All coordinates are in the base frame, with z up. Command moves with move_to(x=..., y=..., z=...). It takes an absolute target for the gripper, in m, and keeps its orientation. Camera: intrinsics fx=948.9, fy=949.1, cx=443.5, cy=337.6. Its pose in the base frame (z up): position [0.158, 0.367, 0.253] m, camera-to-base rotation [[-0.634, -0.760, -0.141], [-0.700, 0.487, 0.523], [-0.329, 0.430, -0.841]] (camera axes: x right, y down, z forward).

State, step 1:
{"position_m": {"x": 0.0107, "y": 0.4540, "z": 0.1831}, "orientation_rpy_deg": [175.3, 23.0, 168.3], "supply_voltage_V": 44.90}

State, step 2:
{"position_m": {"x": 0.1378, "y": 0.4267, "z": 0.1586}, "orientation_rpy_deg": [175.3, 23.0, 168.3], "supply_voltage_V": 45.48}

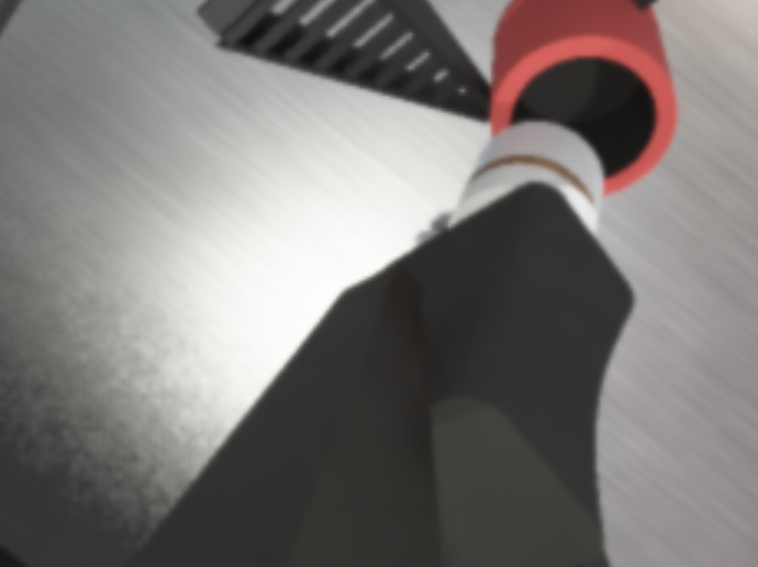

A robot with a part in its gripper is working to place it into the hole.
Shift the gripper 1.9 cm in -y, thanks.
move_to(x=0.1378, y=0.4077, z=0.1586)

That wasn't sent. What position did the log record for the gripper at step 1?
{"x": 0.0107, "y": 0.4540, "z": 0.1831}
